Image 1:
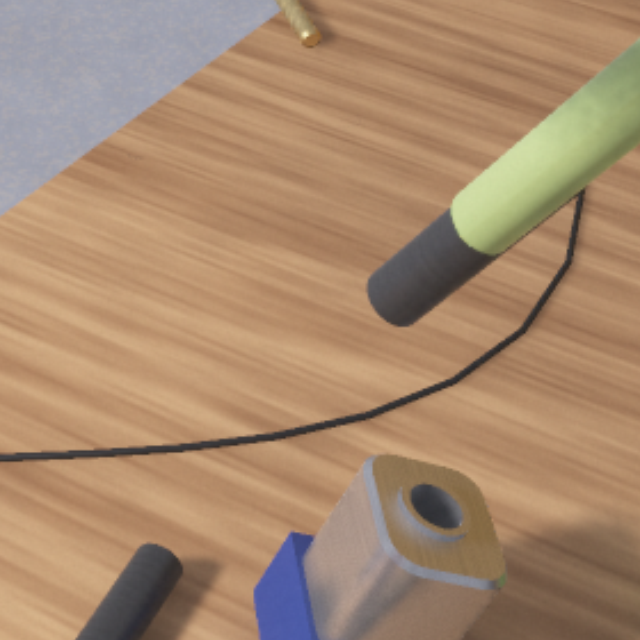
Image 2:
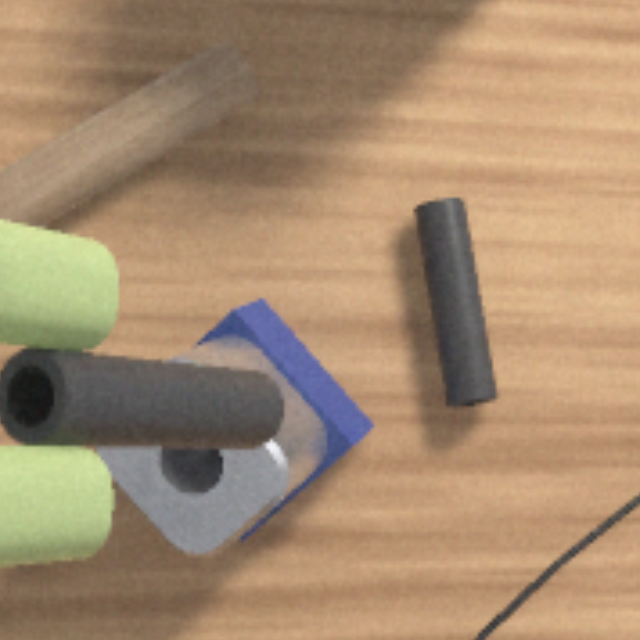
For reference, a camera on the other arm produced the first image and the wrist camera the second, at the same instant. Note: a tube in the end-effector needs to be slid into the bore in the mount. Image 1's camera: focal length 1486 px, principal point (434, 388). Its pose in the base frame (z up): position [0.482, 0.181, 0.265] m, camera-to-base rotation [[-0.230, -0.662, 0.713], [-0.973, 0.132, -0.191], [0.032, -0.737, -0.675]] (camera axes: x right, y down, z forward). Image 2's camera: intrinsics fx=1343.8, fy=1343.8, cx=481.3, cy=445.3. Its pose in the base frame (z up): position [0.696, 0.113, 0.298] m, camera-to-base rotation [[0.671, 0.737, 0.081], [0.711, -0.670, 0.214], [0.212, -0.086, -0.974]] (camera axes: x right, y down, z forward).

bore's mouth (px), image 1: (436, 506)
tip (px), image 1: (394, 297)
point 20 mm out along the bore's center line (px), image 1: (484, 438)
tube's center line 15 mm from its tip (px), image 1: (442, 258)
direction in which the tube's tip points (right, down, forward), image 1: [-0.58, 0.41, 0.70]
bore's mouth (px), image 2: (191, 463)
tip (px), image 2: (250, 409)
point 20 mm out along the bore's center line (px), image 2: (150, 490)
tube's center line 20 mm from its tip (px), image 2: (165, 404)
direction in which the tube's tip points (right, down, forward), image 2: [0.42, 0.01, 0.91]
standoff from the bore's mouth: 44 mm
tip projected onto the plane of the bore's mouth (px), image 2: (325, 362)
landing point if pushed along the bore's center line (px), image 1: (291, 464)
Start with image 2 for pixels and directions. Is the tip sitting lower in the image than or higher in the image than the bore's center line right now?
higher
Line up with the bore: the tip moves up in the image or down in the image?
down
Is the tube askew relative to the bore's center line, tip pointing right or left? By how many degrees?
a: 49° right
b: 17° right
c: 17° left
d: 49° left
b
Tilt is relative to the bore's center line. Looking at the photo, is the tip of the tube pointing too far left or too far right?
It's pointing too far right.
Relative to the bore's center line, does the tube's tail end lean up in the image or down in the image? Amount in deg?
12° up
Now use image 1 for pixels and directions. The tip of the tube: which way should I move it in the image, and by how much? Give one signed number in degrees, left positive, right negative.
-15°
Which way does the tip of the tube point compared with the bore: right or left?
Left
